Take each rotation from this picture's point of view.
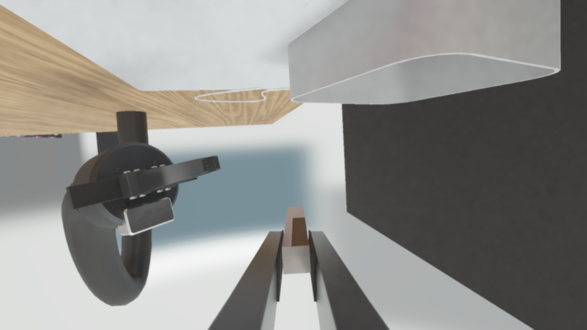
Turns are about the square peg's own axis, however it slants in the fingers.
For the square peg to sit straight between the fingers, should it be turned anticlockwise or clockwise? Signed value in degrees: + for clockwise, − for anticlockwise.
3
